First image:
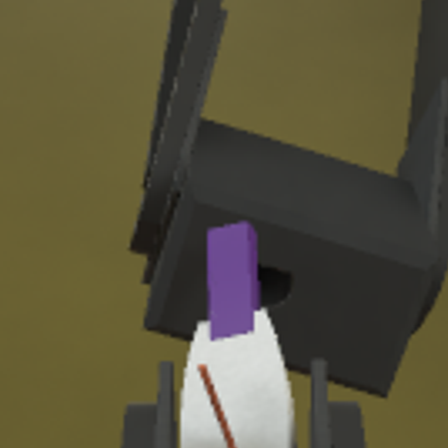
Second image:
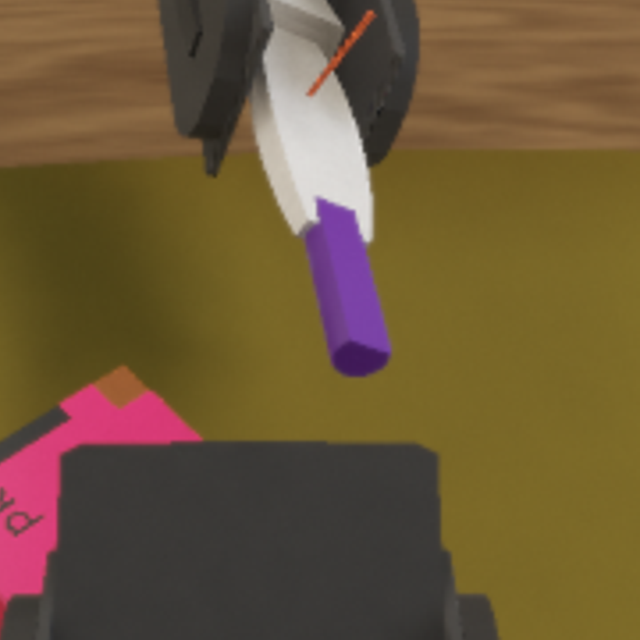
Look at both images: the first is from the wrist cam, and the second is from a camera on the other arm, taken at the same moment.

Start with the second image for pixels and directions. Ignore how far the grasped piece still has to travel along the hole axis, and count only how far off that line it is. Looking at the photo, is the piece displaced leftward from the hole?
No
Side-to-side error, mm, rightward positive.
6 mm
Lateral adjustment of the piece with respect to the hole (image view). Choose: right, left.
Left
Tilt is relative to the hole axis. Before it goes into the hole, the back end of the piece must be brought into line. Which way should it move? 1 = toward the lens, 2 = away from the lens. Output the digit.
1
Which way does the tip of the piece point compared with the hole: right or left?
Right
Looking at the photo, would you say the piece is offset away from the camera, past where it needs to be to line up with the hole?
No
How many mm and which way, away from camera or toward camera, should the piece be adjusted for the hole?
6 mm away from the camera.
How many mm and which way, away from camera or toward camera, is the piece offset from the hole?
6 mm toward the camera.
